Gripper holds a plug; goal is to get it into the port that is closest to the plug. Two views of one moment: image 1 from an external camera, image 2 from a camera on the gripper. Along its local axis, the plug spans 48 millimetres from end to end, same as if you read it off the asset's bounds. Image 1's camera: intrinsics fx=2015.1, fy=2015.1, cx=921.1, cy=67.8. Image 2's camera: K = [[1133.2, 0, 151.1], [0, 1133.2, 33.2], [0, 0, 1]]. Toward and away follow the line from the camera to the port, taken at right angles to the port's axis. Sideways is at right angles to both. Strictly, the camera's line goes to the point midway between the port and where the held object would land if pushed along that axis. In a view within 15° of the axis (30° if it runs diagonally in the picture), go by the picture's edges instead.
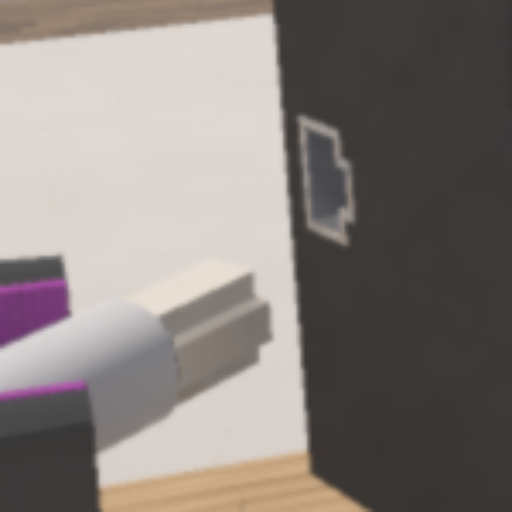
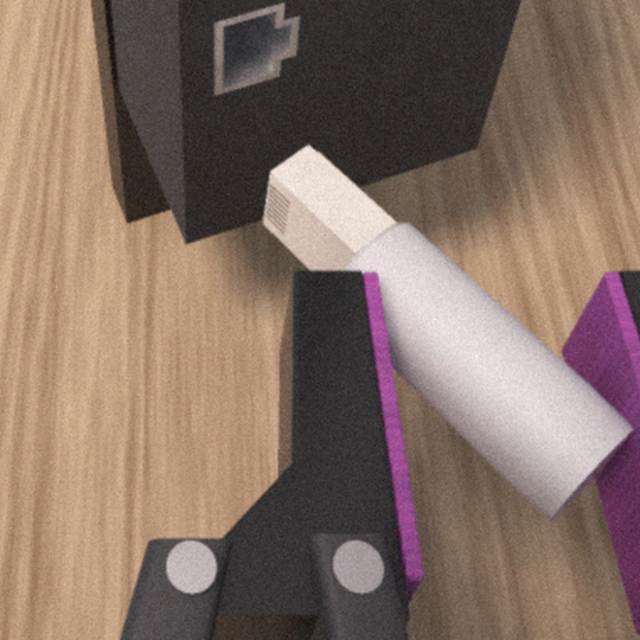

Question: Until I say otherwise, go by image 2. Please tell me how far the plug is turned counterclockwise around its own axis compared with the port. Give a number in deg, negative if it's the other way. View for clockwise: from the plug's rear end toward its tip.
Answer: -2
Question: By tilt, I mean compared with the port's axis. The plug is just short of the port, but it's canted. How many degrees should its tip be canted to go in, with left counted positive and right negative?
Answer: -18°
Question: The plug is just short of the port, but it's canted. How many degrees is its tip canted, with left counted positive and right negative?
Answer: +18°
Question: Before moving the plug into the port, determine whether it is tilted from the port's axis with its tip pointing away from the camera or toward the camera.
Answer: toward
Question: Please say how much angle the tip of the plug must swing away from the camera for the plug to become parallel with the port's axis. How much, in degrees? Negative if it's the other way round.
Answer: 8
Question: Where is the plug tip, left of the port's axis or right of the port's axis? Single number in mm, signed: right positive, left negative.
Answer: -4.0
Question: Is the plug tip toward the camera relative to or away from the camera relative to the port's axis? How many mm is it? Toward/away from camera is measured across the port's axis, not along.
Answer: 12.5 mm away
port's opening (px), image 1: (323, 180)
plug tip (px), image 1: (236, 310)
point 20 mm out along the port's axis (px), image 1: (161, 219)
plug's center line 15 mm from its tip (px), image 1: (138, 358)
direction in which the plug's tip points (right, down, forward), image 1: [0.43, -0.25, 0.87]
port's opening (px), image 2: (248, 50)
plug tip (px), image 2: (284, 184)
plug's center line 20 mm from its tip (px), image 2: (399, 293)
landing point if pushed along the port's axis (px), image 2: (247, 113)
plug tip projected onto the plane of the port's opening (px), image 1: (331, 283)
